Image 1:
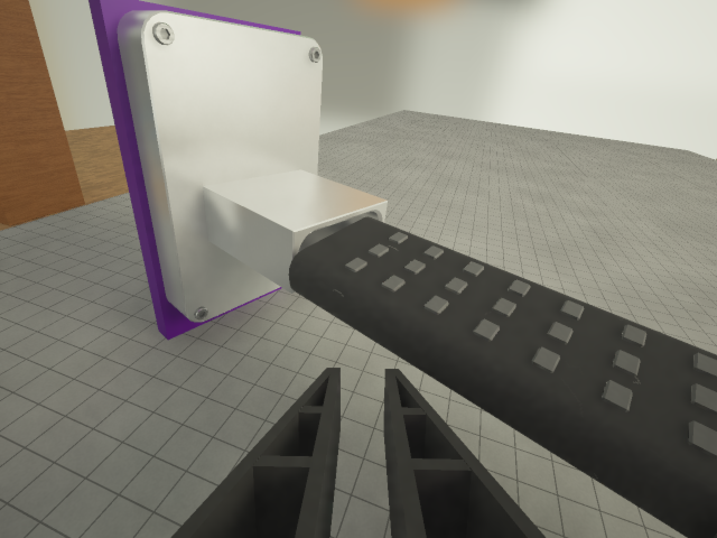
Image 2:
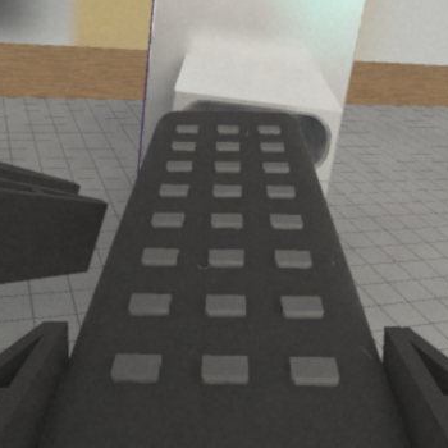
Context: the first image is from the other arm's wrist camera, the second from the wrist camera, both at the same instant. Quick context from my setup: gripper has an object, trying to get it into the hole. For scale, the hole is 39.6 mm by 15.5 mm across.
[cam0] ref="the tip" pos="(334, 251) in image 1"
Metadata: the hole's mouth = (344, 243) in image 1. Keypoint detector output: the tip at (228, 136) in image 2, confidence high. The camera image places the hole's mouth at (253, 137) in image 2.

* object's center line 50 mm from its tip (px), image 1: (484, 325)
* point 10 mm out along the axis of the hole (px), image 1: (368, 254)
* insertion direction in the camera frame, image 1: [-0.76, -0.38, 0.53]
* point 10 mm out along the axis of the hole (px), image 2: (254, 149)
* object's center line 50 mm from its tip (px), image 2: (226, 221)
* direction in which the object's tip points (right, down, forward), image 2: [0.02, -0.33, 0.94]
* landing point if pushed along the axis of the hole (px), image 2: (228, 134)
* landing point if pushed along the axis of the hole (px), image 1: (330, 249)
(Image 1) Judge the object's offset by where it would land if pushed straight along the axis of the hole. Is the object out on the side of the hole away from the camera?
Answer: No
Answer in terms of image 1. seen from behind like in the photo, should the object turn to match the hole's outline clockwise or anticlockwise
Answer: clockwise
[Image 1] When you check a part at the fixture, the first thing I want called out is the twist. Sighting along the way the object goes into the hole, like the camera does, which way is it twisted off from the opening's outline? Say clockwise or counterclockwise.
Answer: counterclockwise
